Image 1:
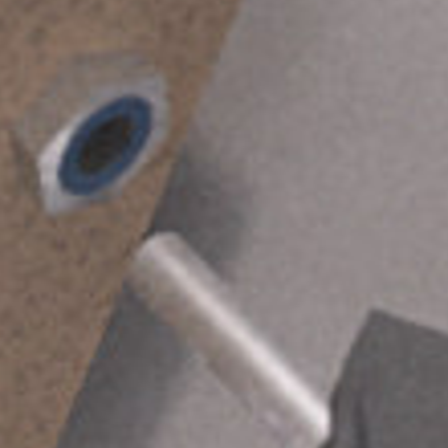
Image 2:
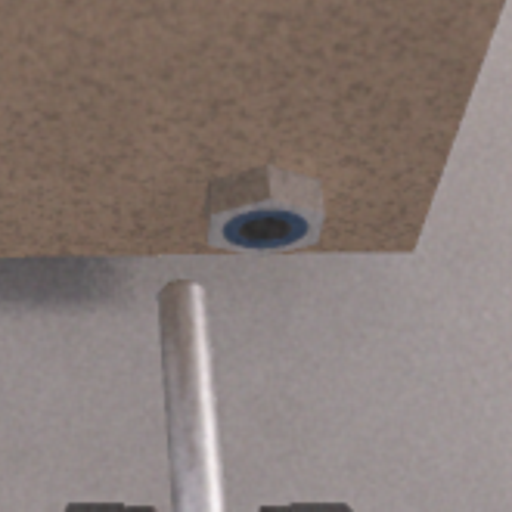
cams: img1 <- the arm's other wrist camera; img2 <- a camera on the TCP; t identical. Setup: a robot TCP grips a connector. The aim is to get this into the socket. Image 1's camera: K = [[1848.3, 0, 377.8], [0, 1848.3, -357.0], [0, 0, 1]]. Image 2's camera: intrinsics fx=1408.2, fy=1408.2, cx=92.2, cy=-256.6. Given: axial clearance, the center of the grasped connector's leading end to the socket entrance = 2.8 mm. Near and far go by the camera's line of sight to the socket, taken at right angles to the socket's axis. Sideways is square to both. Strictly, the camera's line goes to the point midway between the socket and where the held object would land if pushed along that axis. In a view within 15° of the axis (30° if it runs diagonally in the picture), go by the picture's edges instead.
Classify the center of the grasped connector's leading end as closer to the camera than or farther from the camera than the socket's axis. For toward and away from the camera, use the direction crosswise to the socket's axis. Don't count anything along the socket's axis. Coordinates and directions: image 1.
farther
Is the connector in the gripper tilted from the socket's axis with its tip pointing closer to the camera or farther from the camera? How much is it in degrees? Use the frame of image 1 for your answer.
1.7 degrees farther
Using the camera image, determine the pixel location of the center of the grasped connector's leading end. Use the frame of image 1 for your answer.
(147, 254)
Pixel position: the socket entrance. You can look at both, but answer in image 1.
(105, 145)
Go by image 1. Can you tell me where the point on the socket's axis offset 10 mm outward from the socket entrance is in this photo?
(213, 252)
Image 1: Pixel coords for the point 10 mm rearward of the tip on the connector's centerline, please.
(253, 361)
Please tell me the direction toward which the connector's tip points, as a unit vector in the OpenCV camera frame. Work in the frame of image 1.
[-0.68, -0.41, 0.61]
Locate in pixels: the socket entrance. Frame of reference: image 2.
(265, 229)
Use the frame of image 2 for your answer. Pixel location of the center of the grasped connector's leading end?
(181, 287)
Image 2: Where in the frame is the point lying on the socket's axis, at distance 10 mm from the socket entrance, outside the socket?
(278, 356)
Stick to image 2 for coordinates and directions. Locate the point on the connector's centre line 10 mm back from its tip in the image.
(191, 415)
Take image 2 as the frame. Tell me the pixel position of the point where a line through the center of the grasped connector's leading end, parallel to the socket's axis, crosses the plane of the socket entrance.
(179, 253)
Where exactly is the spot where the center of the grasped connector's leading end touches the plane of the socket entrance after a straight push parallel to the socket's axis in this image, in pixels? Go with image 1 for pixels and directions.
(120, 226)
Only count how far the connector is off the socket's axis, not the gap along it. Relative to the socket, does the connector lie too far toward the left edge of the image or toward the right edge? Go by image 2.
It lies too far toward the left edge.
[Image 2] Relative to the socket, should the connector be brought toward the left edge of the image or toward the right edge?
It should be brought toward the right edge.
